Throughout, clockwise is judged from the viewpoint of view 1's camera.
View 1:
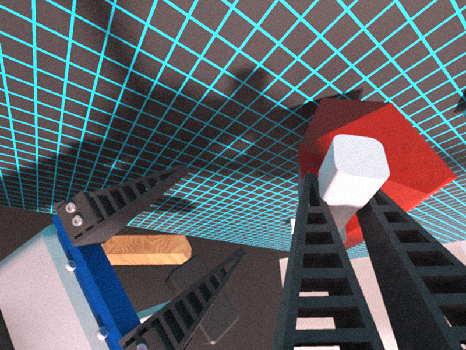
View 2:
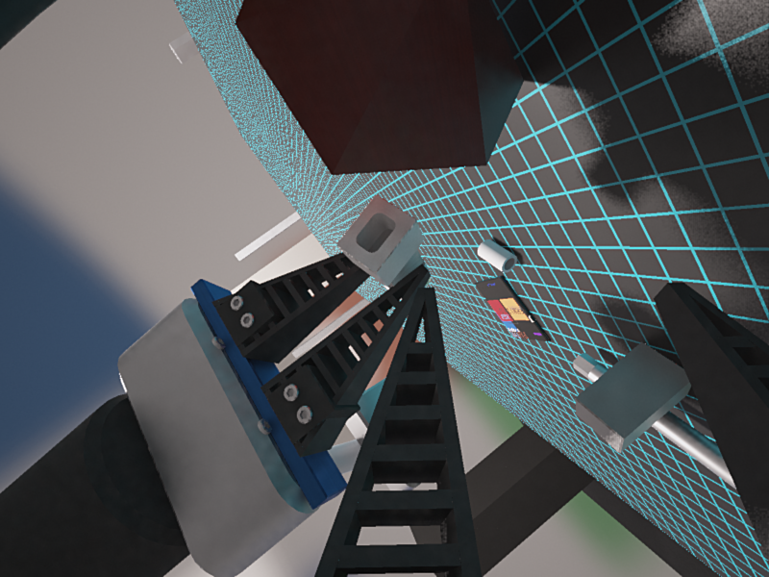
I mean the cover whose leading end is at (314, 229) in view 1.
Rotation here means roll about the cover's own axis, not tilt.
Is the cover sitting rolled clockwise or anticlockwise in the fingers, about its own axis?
clockwise
